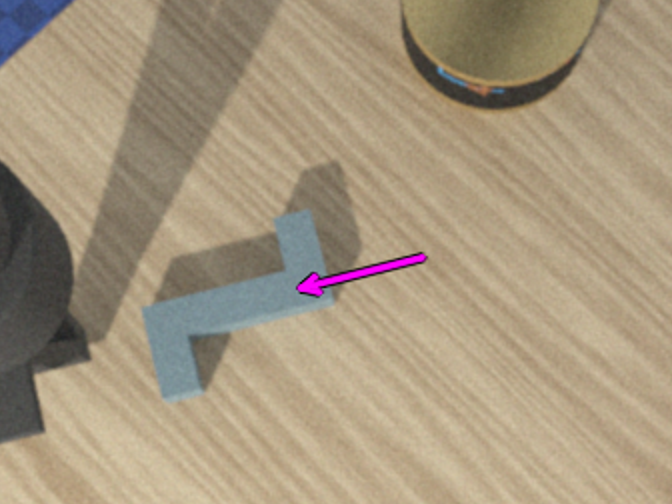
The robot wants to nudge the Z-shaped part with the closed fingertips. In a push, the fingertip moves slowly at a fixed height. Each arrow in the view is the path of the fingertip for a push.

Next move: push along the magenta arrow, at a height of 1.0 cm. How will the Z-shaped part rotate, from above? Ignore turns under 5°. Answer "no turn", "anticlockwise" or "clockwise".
no turn
